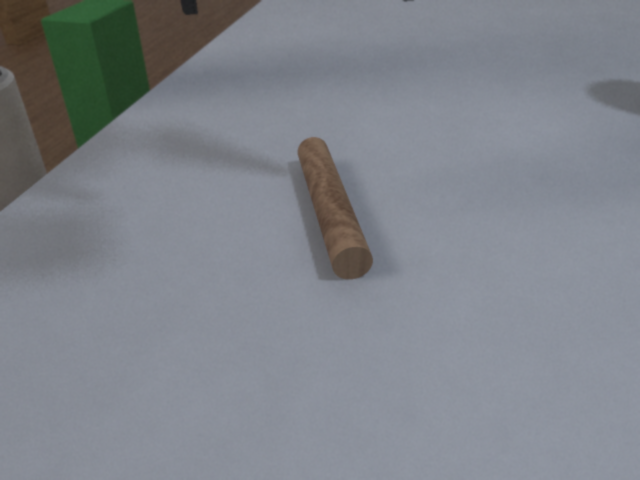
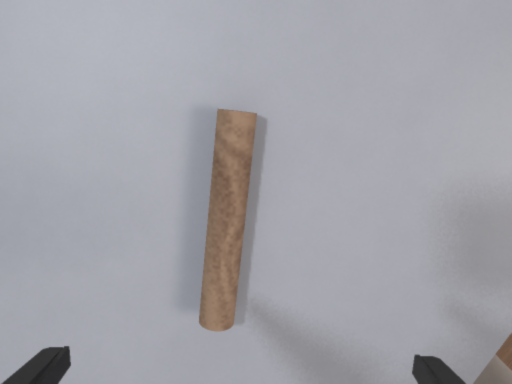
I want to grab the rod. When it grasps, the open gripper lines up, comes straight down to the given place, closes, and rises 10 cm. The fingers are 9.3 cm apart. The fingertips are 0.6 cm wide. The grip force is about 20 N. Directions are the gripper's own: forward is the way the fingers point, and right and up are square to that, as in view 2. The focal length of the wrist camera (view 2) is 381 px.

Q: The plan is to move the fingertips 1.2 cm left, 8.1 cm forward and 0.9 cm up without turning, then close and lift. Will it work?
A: No.

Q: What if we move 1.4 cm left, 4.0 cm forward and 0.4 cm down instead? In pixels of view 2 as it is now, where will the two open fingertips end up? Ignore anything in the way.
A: (83, 295) and (330, 301)

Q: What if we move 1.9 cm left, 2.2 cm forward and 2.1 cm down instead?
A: (48, 367) and (323, 373)
